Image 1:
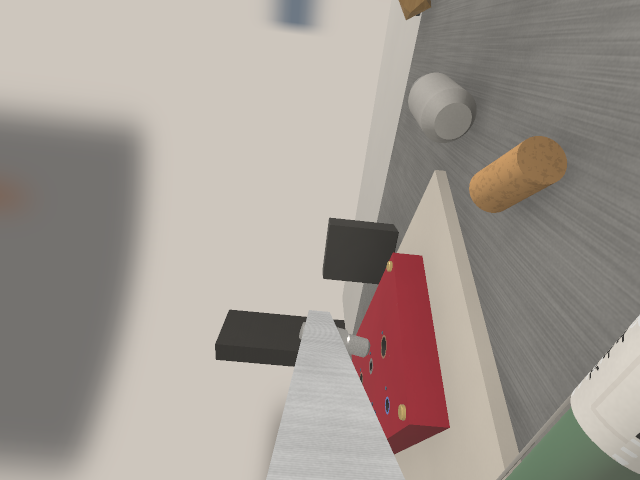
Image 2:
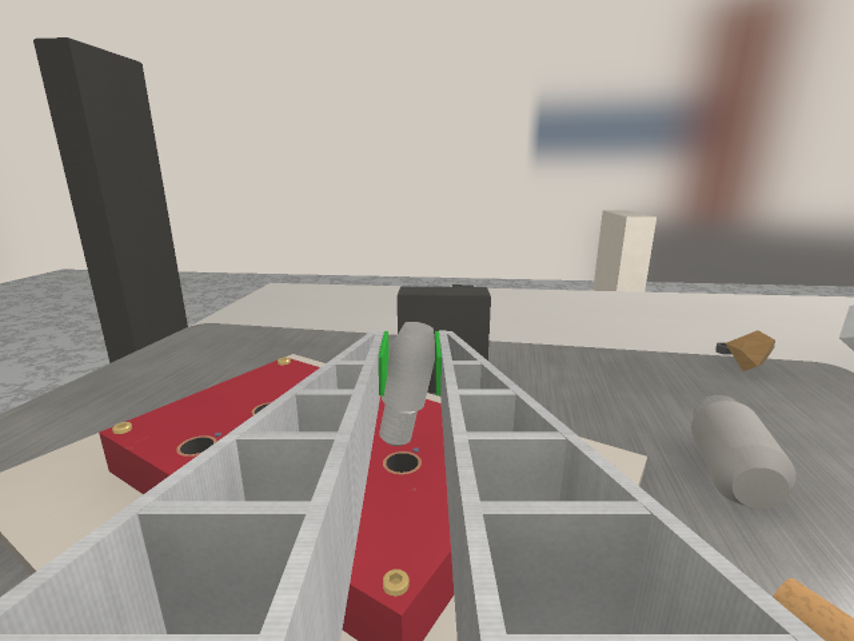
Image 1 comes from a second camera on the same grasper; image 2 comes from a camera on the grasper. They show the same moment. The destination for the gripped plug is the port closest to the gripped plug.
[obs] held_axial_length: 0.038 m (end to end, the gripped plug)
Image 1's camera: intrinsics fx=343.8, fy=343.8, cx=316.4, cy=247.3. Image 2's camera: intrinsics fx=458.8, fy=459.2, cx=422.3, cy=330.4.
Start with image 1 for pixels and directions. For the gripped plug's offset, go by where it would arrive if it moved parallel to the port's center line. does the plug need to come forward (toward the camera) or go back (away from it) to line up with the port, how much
forward, 1.4 mm
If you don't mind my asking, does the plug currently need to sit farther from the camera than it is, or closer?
closer
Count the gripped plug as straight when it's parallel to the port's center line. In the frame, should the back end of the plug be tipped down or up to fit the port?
down
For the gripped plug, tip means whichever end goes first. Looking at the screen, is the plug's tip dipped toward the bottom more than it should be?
Yes
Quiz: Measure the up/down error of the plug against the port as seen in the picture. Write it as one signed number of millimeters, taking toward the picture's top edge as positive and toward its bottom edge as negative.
-1.9 mm
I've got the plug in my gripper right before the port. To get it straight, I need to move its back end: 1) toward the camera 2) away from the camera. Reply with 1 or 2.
2
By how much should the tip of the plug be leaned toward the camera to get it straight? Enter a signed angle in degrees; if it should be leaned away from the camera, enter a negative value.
7°
